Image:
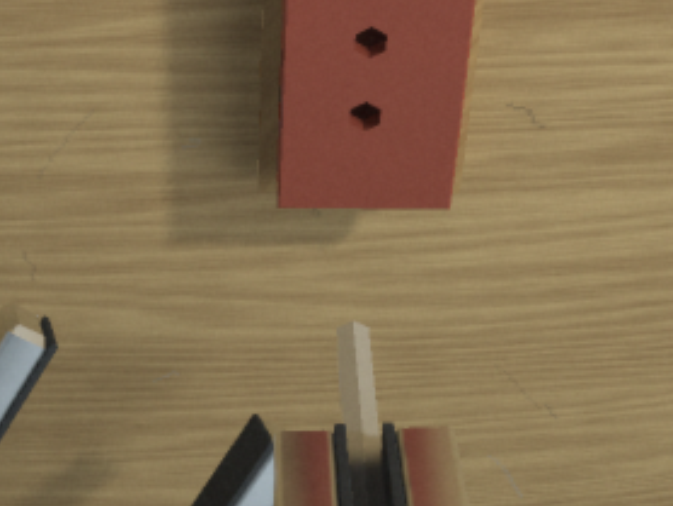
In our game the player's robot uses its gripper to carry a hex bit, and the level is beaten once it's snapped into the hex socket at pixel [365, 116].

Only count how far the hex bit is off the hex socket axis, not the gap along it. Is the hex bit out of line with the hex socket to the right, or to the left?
left
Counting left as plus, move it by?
-5.0 mm
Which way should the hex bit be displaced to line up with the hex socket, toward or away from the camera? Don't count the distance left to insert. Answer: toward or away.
toward
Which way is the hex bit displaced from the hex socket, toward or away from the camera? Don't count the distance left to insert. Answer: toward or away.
away
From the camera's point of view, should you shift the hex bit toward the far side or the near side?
The near side
